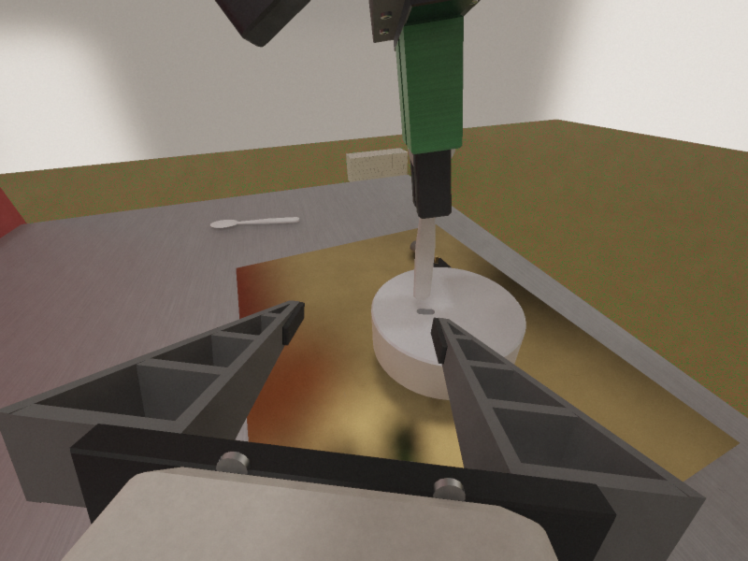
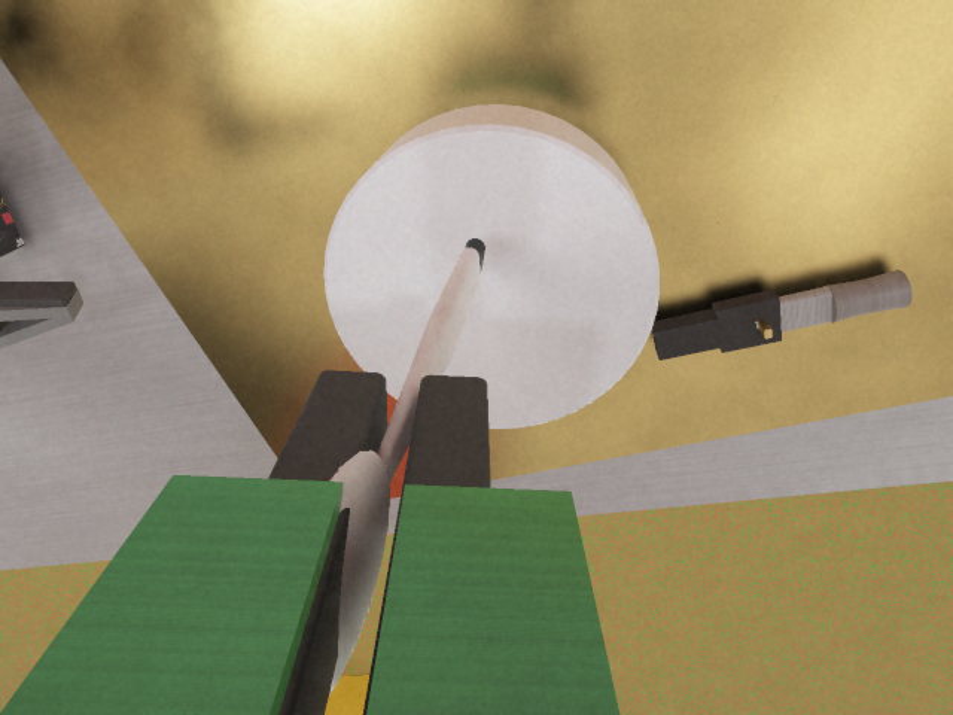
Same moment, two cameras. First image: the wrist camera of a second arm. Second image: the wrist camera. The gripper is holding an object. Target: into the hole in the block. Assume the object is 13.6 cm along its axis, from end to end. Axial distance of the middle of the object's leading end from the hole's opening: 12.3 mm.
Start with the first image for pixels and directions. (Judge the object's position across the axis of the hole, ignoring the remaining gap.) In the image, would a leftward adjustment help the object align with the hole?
No

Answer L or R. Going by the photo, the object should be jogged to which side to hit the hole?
R

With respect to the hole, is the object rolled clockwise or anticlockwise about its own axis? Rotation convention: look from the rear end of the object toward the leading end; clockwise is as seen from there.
anticlockwise

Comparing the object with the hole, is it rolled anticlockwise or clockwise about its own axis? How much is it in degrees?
anticlockwise, 13°

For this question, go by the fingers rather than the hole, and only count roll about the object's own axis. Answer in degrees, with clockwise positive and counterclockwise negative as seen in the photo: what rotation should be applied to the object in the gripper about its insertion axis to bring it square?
+8°

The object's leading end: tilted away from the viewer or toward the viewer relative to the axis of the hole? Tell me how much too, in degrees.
away, 4°

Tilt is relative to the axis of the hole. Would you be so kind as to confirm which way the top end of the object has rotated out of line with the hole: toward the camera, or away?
Toward
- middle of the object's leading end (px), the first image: (421, 298)
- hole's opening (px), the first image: (425, 311)
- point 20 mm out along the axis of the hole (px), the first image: (427, 291)
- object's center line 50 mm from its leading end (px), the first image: (425, 242)
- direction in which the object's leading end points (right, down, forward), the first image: [0.04, 0.78, 0.63]
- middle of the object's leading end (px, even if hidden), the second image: (473, 262)
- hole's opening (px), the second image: (473, 258)
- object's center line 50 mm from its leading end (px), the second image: (438, 343)
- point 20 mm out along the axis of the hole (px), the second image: (467, 283)
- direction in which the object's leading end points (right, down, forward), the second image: [0.16, -0.53, 0.83]
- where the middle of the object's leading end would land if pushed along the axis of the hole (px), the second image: (476, 247)
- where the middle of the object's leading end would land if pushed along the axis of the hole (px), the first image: (420, 311)

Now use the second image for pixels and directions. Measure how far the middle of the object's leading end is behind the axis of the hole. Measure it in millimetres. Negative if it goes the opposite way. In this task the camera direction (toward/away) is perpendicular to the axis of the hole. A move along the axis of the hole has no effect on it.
-3.9

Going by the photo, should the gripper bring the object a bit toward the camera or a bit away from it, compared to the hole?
A bit away from the camera, 3.9 mm.
